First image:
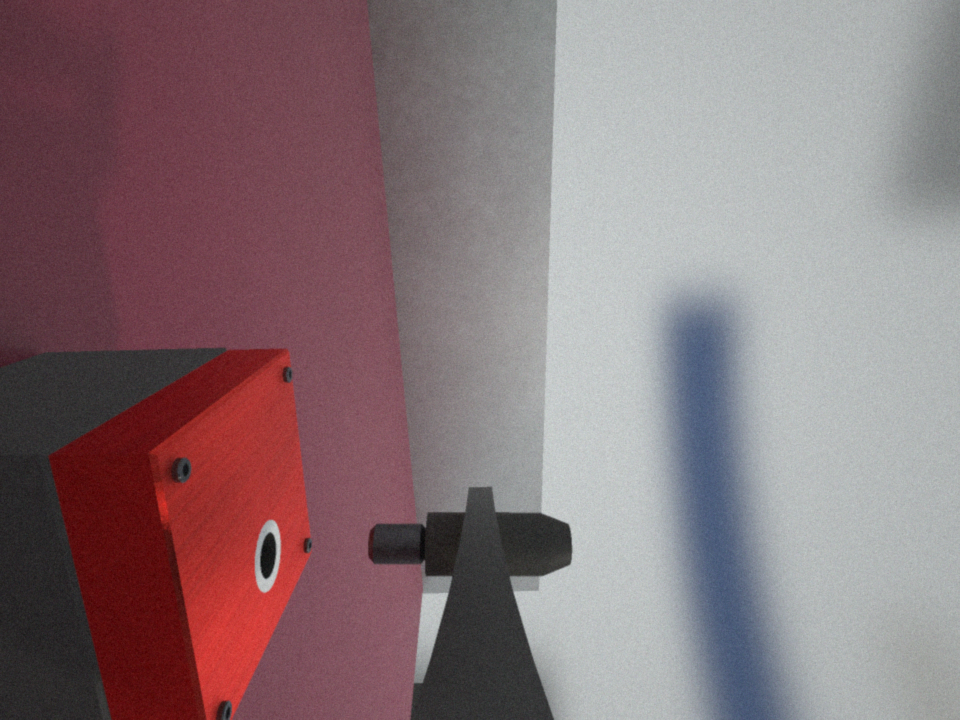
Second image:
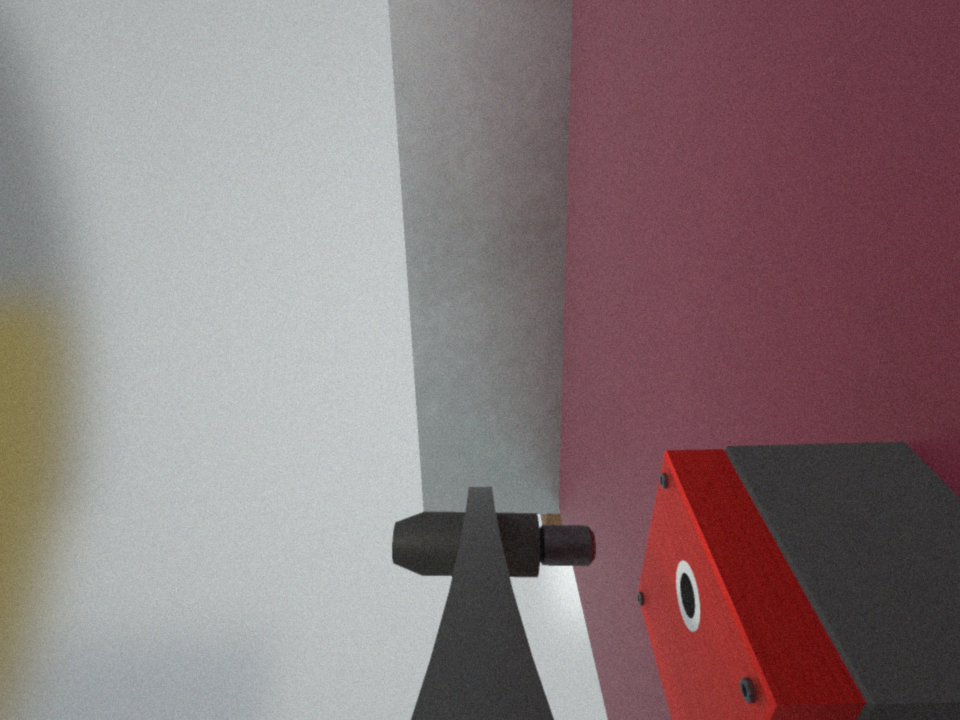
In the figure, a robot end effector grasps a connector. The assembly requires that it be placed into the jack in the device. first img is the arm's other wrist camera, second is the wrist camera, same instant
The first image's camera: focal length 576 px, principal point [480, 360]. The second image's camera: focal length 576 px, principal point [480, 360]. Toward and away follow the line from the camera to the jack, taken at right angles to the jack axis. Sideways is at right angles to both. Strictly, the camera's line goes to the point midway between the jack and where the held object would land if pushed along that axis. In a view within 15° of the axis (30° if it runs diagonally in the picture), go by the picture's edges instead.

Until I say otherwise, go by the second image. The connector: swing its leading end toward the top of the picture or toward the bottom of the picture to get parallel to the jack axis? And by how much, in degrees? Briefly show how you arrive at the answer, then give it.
Leading end at [593, 545]
30 mm back along its center line: [472, 543]
If it were straight, that would be at [472, 548]
The difference has a component of 4.8 px toward the top of the picture
At about 4.23 px/mm, that's 4.8 / 4.23 = 1.1 mm
Its back end leans asin(1.1 / 30) = 2° that way, so its leading end points toward the bottom of the picture
Final answer: up, 2 degrees
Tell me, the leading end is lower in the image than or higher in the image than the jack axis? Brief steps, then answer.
Leading end at [593, 545], jack at [687, 595]
Gap along the axis ≈ 20.7 mm
Pushed straight in, it lands at [676, 543]
Its miss has a component of 52.2 px toward the top of the picture
Scale that way ≈ 4.43 px/mm
Offset = 52.2 / 4.43 = 11.8 mm
Final answer: higher
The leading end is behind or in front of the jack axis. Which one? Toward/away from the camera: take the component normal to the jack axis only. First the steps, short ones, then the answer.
The second image: leading end at [593, 545], jack at [687, 595]
The first image: leading end at [370, 543], jack at [268, 555]
Let g be the gap along the axis, d the offset away from the second image's camera, and s the offset downward in the second image
s ≈ -11.8 mm
In the second image it looks 20.5 mm out along the axis: 0.95 g + 0.3 d + 0.01 s = 20.5
In the first image it looks -2.2 mm across the axis (down is positive): -1.0 d - 0.08 s = -2.2
Solving: g = 20.7 mm, d = 3.1 mm
Final answer: behind
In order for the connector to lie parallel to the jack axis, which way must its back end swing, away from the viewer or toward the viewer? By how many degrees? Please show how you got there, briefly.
If it were straight, the connector would be seen about 80° from end-on
It's seen about 79° from end-on
Its back end leans 80 - 79 = 1° toward the viewer, so its leading end points away from the viewer
Final answer: away, 1 degree
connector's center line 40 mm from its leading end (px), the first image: [531, 544]
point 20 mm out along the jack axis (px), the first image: [356, 553]
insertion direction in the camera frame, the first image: [-1.00, 0.03, 0.00]
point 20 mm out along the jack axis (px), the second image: [602, 597]
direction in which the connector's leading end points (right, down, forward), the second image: [1.00, 0.02, 0.01]
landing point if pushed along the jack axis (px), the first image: [286, 545]
